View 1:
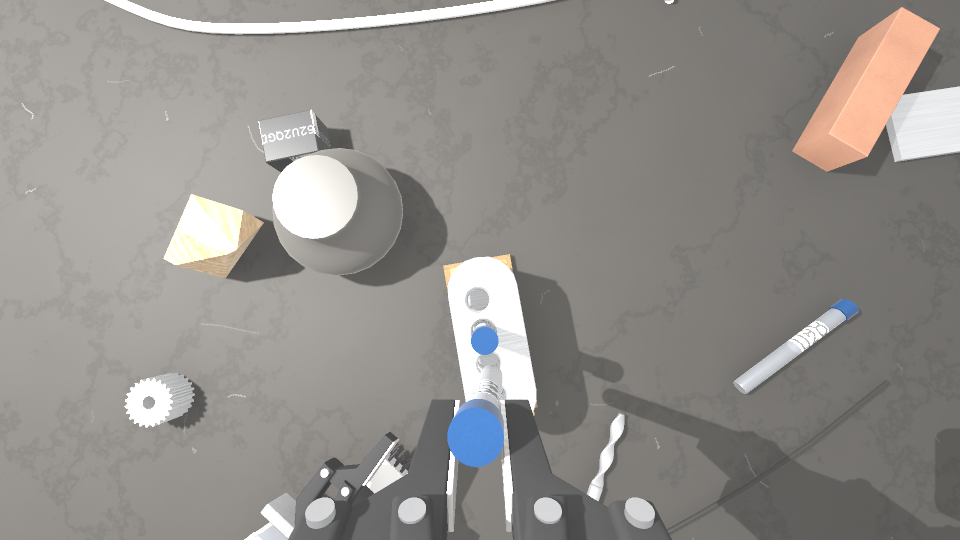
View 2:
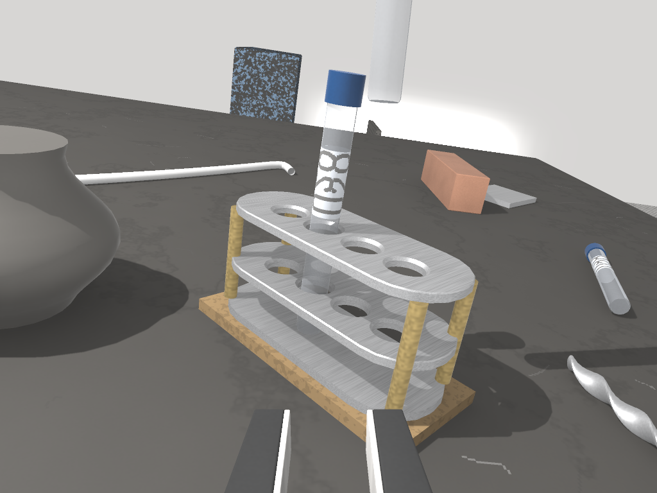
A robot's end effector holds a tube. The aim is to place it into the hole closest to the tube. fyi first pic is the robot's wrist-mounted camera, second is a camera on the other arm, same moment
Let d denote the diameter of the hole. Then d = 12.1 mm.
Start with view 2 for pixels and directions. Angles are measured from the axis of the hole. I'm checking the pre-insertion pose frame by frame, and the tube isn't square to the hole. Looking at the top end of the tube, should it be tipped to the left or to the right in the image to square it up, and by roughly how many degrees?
To the right, about 5°

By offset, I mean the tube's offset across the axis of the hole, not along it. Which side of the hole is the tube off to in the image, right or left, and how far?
Left, 1.4 mm

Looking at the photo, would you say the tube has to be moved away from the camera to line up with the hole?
No
